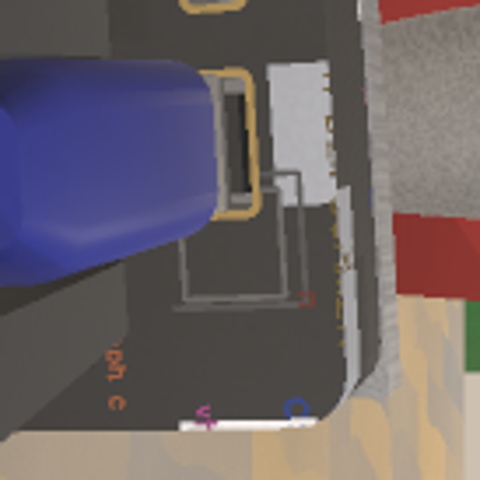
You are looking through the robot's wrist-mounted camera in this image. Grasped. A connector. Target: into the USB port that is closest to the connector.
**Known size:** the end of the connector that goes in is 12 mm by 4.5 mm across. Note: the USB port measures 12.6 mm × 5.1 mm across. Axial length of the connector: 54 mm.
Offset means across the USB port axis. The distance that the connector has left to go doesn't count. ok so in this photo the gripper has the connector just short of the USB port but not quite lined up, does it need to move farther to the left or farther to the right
farther to the left
